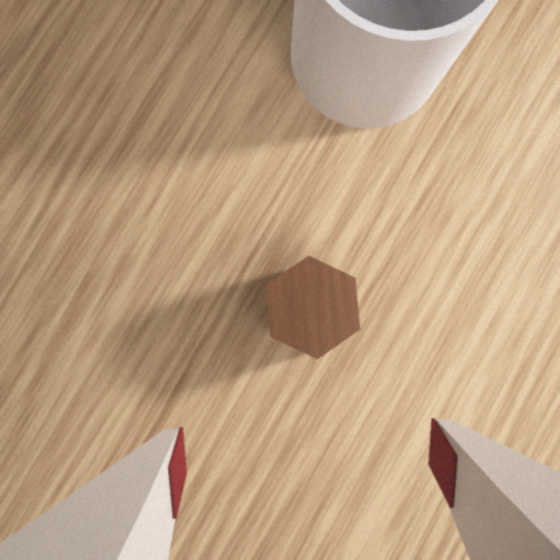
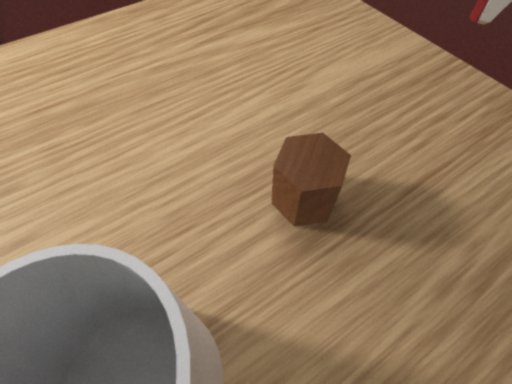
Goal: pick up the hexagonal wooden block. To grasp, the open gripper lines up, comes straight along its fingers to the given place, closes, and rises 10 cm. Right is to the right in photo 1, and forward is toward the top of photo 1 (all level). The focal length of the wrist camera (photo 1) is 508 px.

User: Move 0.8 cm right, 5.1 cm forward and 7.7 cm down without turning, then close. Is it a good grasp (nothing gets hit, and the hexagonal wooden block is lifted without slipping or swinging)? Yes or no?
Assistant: Yes
